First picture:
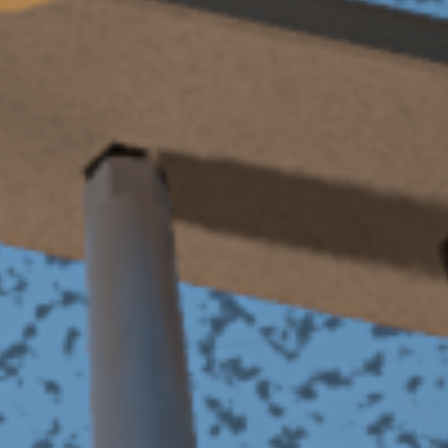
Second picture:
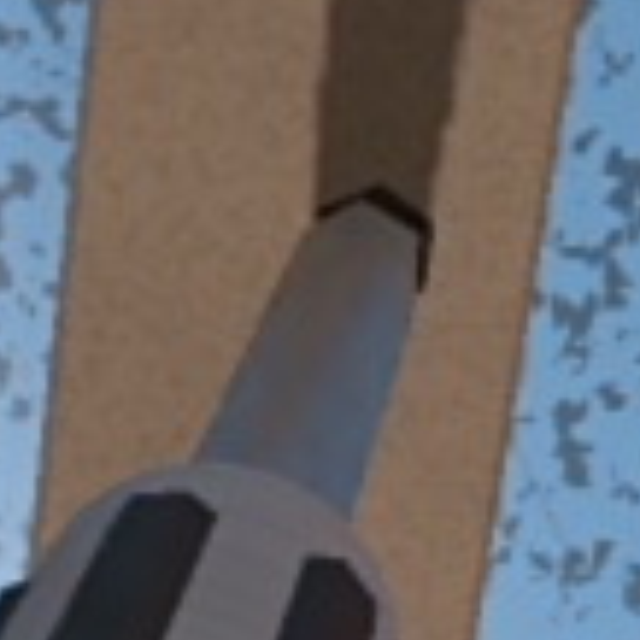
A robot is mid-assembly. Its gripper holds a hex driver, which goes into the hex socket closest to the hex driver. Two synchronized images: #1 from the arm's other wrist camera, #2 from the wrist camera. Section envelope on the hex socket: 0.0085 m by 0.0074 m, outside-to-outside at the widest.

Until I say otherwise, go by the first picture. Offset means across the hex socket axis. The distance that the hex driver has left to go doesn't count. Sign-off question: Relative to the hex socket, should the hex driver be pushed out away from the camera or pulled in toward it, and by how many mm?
Out away from the camera, 0.8 mm
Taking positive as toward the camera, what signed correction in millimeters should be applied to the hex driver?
-0.8 mm
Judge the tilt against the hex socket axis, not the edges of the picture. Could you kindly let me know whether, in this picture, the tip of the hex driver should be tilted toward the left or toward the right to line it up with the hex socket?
The tip should be tilted toward the right.
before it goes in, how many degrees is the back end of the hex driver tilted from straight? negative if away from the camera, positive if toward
+7°
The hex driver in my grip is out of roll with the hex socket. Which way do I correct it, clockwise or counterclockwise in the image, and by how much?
Clockwise, by 7°.
